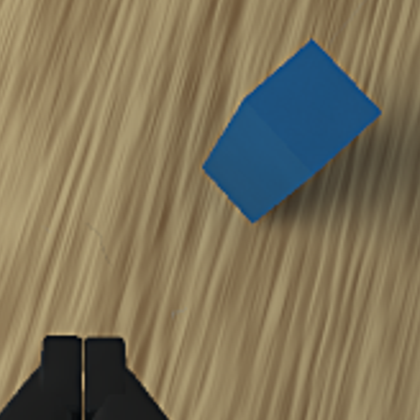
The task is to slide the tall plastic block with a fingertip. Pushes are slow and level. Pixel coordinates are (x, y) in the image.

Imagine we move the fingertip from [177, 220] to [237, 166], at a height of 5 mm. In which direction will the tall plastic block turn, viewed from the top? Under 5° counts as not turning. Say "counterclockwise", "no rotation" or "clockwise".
clockwise
